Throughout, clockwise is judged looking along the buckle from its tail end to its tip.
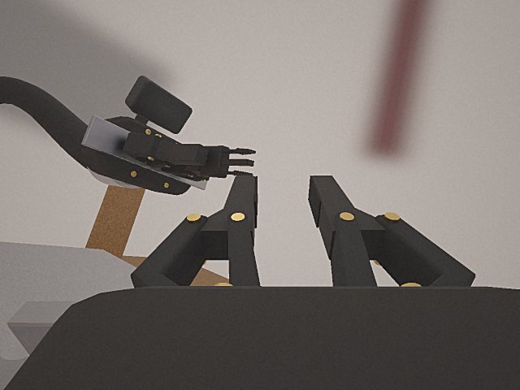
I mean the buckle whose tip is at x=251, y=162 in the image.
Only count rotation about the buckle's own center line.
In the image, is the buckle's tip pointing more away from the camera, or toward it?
toward
